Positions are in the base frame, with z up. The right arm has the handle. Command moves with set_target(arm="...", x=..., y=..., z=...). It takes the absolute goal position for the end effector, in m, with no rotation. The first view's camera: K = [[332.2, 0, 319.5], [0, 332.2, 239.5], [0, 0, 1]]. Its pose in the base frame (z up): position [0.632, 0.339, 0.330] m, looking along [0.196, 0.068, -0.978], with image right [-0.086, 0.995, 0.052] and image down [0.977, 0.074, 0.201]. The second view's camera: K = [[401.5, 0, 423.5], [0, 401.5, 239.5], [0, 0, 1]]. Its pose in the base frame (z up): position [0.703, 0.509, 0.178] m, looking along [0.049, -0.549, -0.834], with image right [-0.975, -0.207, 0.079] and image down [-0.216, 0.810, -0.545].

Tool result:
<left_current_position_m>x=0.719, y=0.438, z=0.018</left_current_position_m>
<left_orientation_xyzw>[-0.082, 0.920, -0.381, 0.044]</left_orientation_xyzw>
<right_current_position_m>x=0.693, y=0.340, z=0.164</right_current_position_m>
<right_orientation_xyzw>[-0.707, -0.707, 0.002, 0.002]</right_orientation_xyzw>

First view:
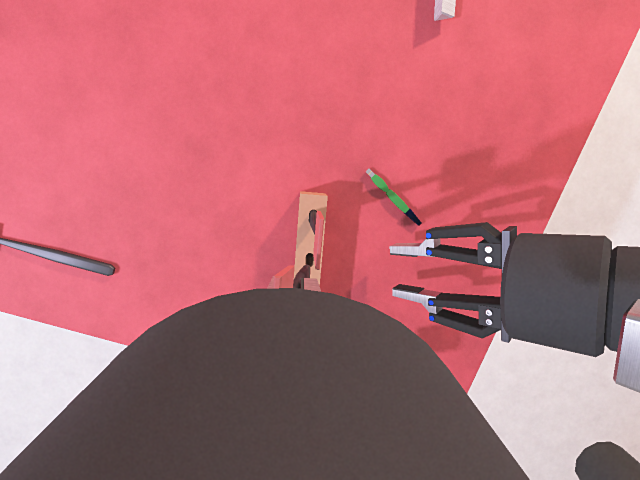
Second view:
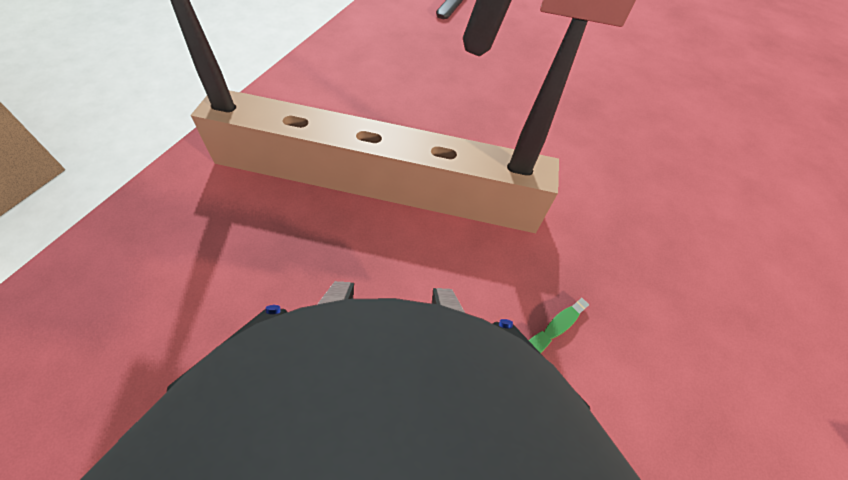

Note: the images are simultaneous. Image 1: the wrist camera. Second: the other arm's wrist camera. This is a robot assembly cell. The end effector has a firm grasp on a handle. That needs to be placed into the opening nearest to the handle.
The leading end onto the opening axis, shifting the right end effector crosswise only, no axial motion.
set_target(arm="right", x=0.698, y=0.344, z=0.164)

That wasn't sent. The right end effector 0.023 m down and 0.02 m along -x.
set_target(arm="right", x=0.673, y=0.340, z=0.141)
